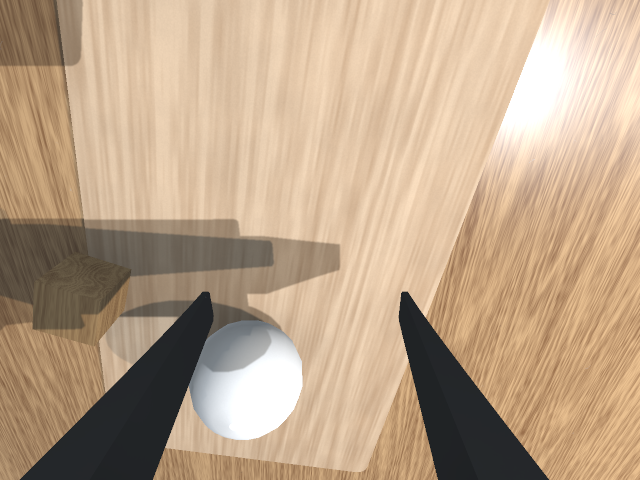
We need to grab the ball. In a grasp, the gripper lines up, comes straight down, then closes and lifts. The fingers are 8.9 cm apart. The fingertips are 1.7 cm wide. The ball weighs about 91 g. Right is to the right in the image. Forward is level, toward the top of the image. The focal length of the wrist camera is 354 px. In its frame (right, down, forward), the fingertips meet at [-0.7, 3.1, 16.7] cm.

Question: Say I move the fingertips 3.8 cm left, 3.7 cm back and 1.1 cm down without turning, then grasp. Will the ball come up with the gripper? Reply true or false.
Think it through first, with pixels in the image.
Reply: Open fingertips: [157, 346] and [319, 347]
Their height above the table: 4.0 cm
Way in: clear.
The fingers overlap it by 1.9 cm from their tips.
They meet a corner or a slope.
That's too steep for friction to hold.
Answer: false

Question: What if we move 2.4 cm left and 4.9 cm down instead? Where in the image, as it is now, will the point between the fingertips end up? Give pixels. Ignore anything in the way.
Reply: [268, 255]

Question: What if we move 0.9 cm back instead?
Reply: [305, 319]

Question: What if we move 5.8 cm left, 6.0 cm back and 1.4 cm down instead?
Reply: [209, 372]

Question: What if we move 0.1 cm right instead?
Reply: [307, 304]

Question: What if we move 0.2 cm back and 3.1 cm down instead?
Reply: [308, 274]

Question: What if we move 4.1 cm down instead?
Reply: [309, 261]

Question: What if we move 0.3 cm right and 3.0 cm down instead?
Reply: [313, 271]
